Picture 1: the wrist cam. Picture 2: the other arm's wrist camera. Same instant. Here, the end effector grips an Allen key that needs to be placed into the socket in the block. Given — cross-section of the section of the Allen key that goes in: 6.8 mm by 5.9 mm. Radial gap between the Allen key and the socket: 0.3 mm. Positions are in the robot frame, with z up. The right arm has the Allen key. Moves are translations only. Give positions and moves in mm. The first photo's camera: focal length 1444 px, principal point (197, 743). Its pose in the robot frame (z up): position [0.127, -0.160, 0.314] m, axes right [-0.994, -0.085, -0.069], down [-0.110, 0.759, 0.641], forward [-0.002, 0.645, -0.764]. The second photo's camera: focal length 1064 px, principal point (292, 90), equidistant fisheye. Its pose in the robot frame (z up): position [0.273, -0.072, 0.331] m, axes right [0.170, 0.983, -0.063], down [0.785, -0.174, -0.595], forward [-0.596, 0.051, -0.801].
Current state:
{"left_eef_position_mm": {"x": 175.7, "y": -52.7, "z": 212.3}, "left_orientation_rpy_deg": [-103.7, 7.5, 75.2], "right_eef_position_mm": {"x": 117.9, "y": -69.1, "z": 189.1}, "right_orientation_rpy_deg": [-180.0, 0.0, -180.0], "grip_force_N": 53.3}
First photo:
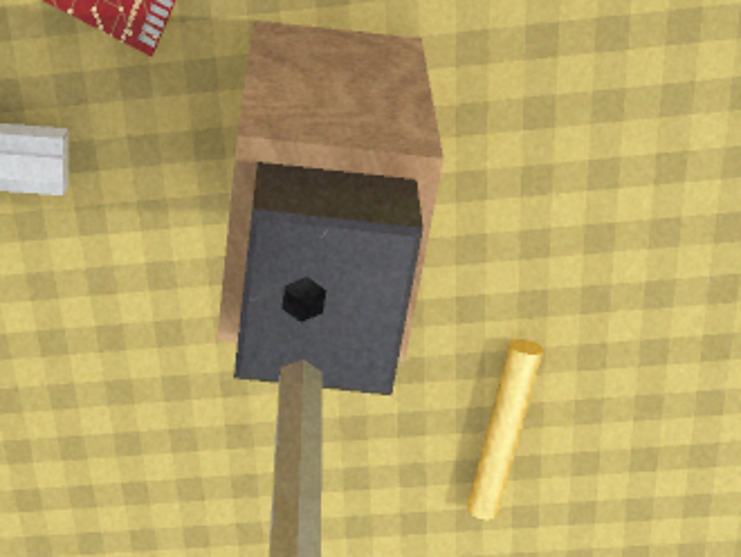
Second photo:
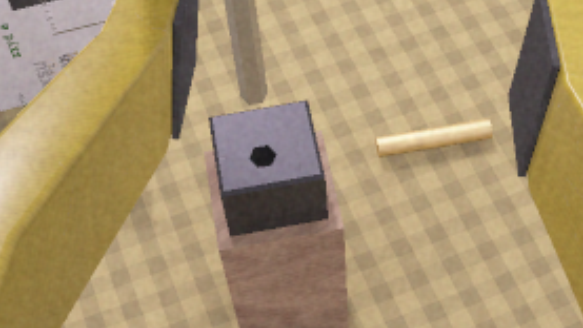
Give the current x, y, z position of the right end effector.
{"x": 117.9, "y": -69.1, "z": 189.1}
